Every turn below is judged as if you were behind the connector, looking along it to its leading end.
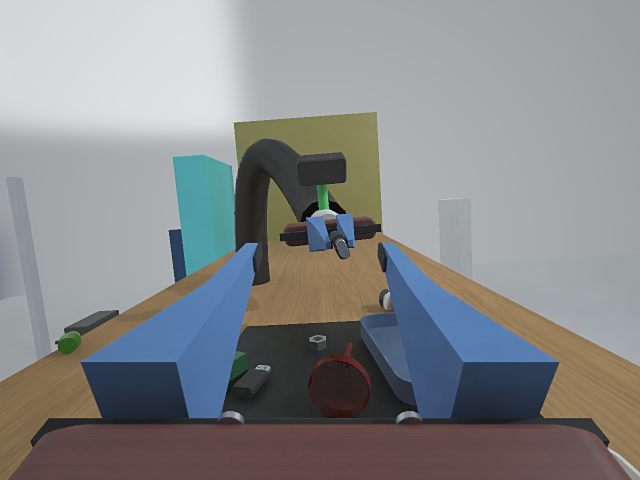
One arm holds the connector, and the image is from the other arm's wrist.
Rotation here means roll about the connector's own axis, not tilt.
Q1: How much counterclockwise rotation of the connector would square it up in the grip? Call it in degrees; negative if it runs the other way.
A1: 16
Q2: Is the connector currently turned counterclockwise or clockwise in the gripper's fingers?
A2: Clockwise
